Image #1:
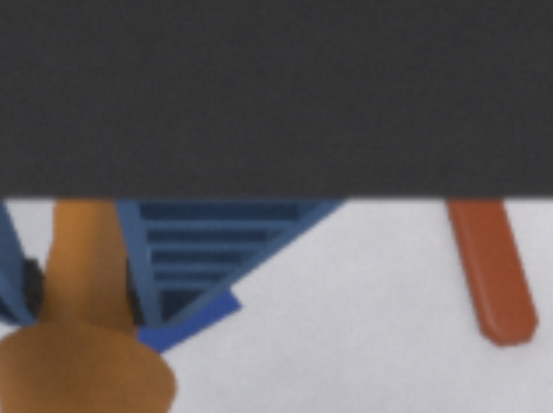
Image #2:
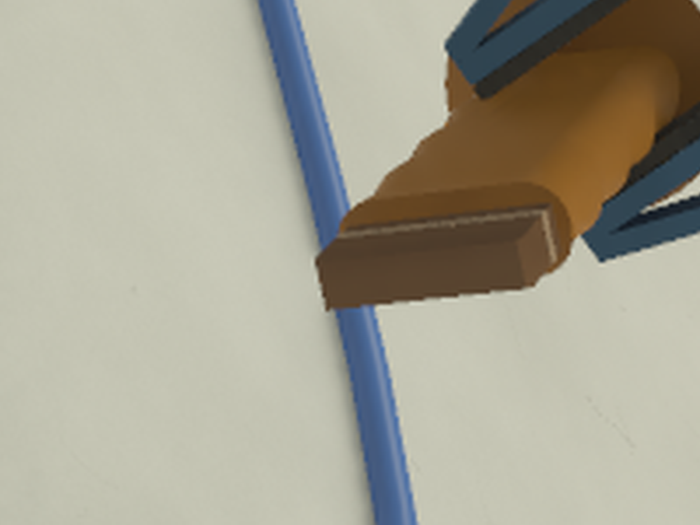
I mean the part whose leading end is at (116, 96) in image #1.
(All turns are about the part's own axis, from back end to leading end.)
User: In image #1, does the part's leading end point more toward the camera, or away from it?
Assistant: away
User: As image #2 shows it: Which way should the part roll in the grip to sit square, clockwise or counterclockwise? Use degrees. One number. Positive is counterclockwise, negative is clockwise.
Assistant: 24.6
